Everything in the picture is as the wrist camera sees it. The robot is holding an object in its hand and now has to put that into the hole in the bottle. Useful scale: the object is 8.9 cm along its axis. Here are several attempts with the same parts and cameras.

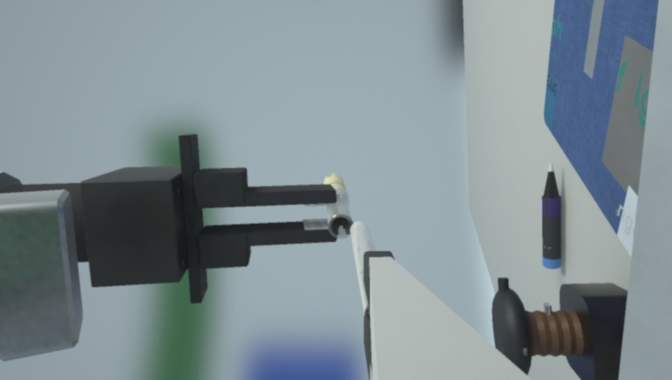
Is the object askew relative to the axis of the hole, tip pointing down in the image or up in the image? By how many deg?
0 degrees
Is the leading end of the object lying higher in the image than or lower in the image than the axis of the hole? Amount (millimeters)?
0 mm
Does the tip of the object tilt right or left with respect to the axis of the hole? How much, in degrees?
right, 1 degree
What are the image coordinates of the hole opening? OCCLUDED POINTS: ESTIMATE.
(340, 226)

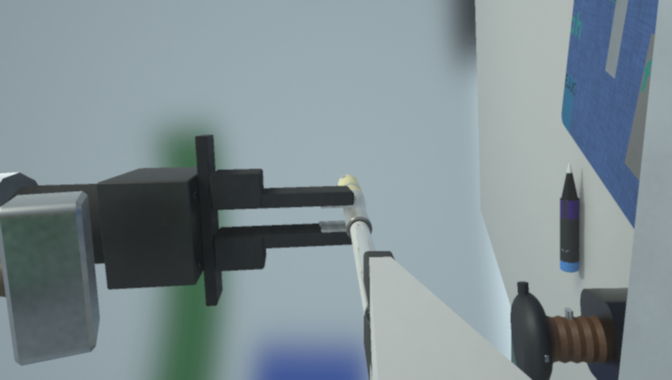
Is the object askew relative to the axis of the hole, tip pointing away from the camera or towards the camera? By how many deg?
0 degrees
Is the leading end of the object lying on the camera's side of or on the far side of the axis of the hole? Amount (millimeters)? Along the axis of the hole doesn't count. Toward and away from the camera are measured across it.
0 mm
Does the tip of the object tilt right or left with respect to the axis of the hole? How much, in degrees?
0 degrees
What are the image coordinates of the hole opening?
(359, 229)

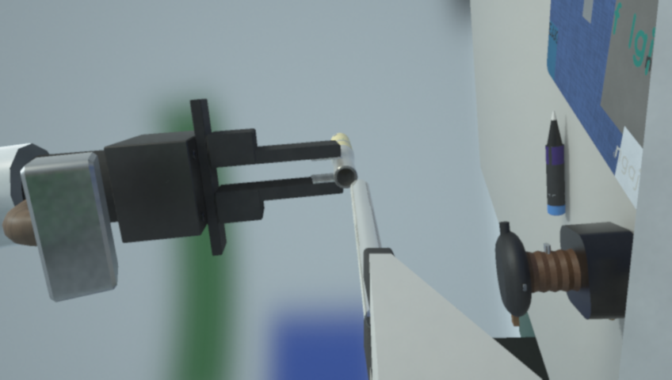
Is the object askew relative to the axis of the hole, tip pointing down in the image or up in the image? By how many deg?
up, 10 degrees
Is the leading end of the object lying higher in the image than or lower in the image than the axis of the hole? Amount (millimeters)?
higher, 1 mm
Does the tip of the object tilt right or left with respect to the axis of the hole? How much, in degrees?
0 degrees
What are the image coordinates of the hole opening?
(345, 177)

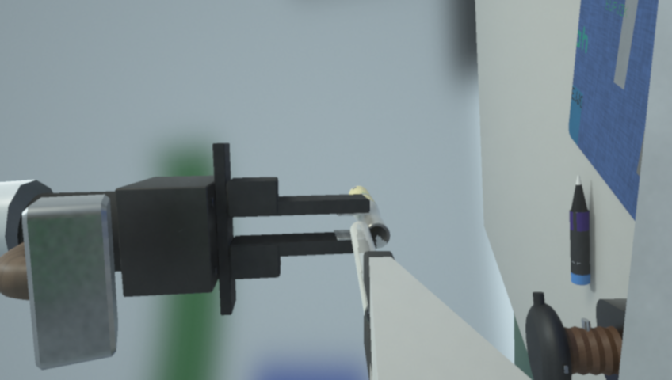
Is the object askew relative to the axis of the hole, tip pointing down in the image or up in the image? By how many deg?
up, 2 degrees
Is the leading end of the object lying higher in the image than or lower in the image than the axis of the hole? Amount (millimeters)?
higher, 3 mm
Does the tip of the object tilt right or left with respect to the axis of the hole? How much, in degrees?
0 degrees
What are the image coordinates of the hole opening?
(377, 235)

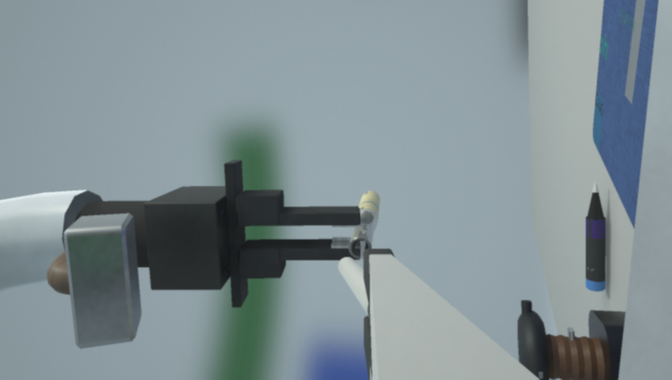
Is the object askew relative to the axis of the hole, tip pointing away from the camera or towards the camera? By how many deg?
away, 15 degrees
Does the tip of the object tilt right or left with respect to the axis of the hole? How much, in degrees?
left, 9 degrees
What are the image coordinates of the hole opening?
(360, 248)

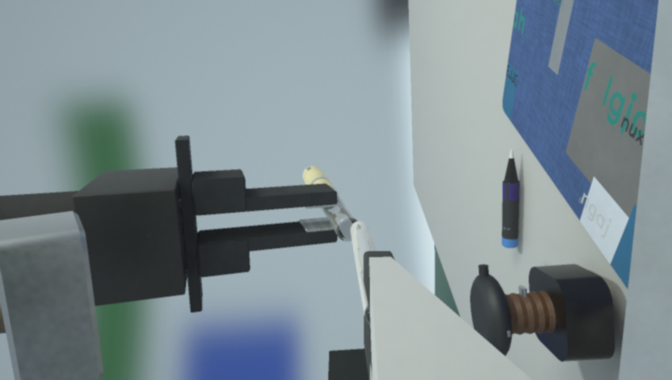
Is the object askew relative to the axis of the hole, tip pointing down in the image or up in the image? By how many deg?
down, 4 degrees
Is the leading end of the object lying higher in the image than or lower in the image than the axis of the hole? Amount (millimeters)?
higher, 2 mm
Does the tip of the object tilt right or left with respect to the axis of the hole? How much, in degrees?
right, 10 degrees
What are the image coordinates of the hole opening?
(348, 229)

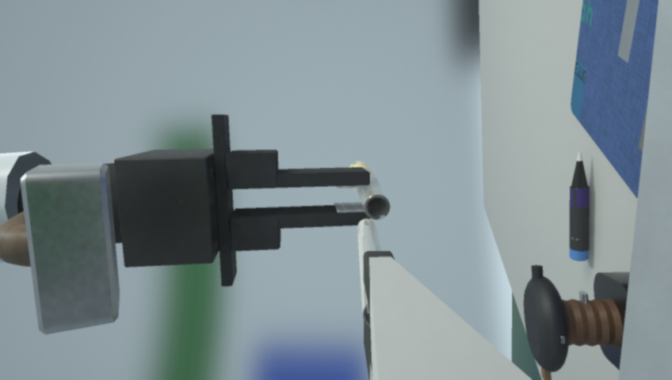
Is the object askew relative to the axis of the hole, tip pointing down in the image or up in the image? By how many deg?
up, 1 degree
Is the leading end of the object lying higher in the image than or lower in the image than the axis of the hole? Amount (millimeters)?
lower, 10 mm
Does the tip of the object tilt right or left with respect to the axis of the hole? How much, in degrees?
right, 2 degrees
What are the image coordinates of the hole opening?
(377, 207)
